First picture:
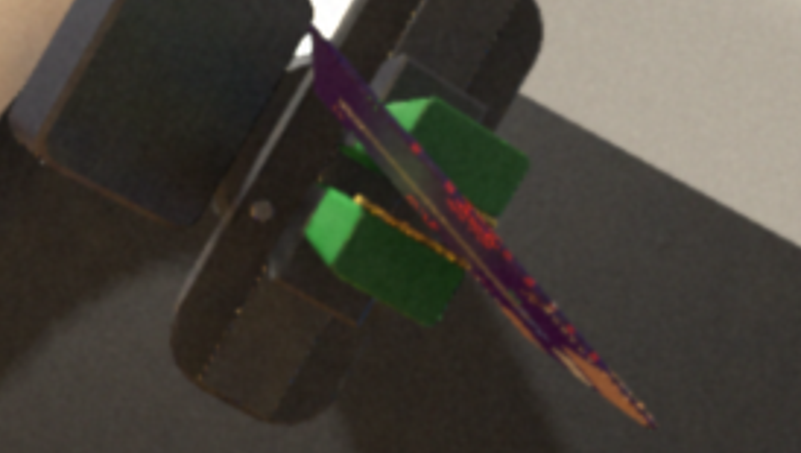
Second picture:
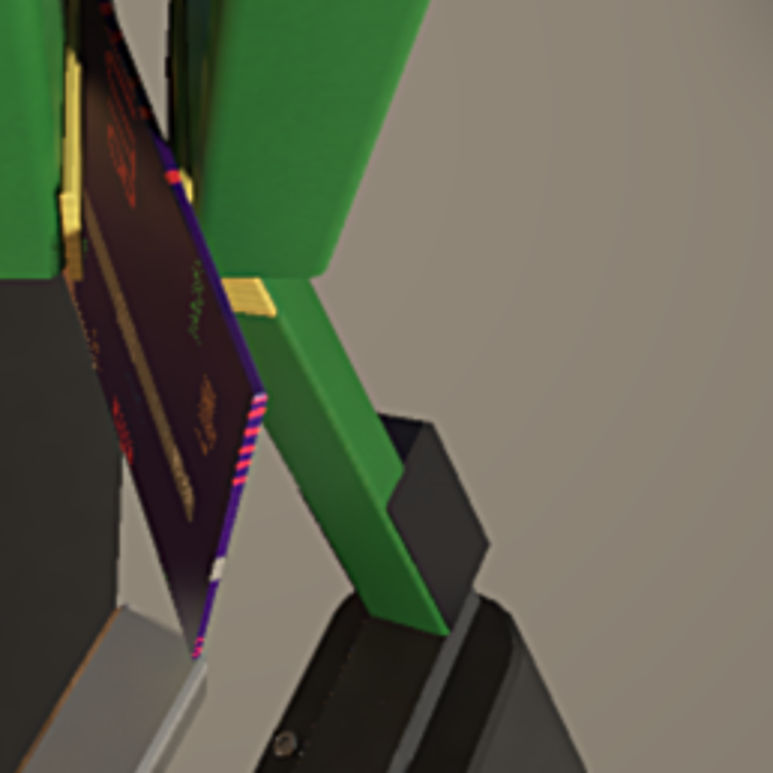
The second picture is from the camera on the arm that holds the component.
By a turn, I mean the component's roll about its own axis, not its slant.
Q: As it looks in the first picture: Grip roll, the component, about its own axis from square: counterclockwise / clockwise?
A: Clockwise
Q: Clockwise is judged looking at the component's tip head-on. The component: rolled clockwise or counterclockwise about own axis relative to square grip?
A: Clockwise
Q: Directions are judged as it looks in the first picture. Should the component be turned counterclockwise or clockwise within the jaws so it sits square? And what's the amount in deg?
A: Counterclockwise, 18.1 degrees
